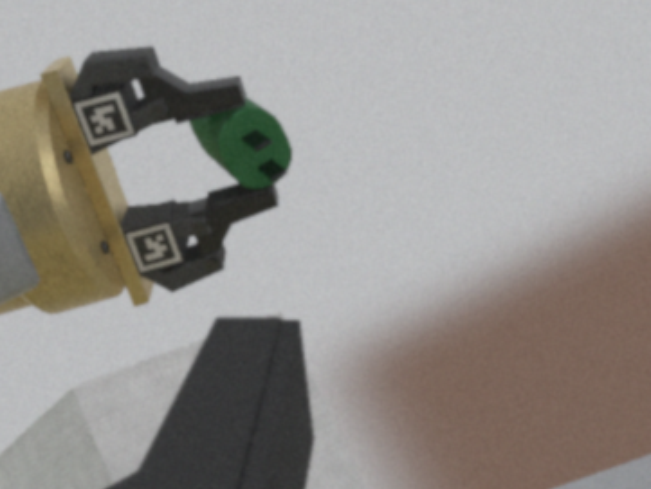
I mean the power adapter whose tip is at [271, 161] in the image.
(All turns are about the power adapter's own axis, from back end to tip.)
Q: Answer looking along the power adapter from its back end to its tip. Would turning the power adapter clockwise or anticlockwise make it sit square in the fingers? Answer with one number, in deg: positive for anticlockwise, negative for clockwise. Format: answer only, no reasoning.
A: 11
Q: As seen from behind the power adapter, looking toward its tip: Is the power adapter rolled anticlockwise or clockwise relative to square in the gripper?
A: clockwise
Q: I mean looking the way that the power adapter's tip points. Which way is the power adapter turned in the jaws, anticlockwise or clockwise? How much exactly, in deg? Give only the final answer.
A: 11 degrees clockwise
